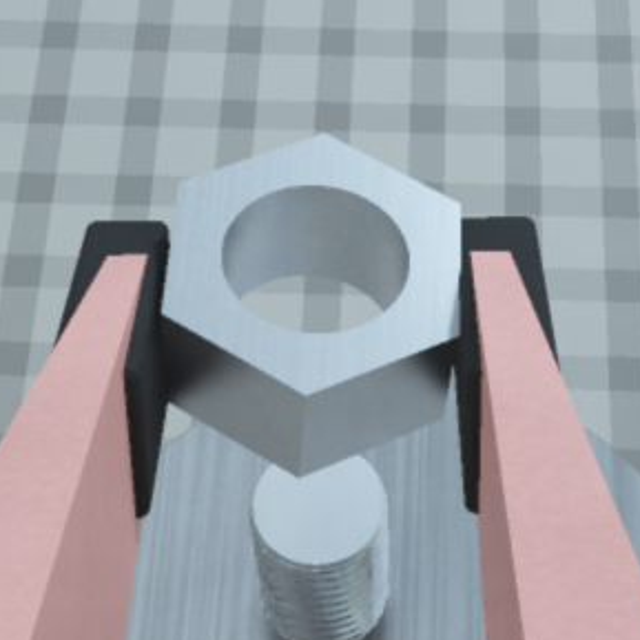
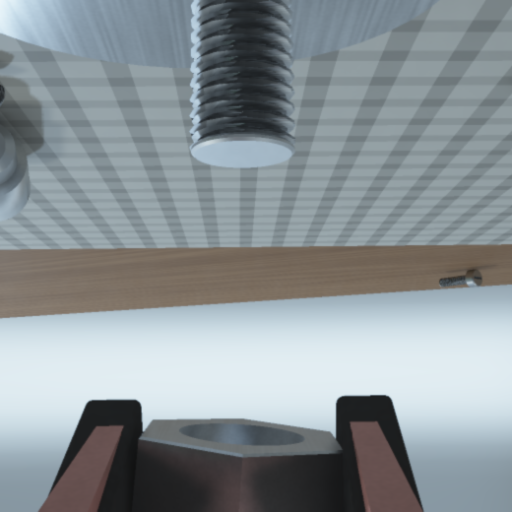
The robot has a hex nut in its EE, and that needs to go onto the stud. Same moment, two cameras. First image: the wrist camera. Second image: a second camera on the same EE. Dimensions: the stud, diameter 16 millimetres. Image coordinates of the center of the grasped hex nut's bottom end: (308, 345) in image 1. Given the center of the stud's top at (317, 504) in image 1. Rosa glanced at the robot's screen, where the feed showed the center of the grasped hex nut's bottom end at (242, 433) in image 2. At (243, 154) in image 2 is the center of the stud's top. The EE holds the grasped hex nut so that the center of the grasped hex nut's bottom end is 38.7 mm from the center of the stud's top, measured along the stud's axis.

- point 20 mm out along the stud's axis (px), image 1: (311, 423)
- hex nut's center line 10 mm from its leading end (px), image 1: (313, 281)
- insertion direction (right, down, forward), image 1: [-0.01, 0.53, 0.85]
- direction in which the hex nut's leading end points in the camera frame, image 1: [-0.10, 0.62, 0.78]
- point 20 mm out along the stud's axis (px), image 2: (244, 291)
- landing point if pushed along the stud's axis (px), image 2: (240, 152)
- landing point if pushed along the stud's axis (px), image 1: (320, 514)

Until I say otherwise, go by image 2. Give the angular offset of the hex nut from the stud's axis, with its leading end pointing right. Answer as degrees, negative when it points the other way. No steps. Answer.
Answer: 5

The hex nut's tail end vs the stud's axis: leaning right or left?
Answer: left

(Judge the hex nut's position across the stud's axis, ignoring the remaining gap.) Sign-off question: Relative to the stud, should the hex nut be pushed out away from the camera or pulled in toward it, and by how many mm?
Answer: Out away from the camera, 1.2 mm

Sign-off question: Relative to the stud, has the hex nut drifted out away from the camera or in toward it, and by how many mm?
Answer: In toward the camera, 1.2 mm

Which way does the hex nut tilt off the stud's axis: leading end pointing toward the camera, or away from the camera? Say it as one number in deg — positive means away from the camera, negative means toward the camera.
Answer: -6

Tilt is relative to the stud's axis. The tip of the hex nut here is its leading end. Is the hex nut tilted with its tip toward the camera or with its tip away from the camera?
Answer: It's tilted 6° with its tip toward the camera.

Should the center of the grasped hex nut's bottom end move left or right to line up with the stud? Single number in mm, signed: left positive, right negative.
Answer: -0.4
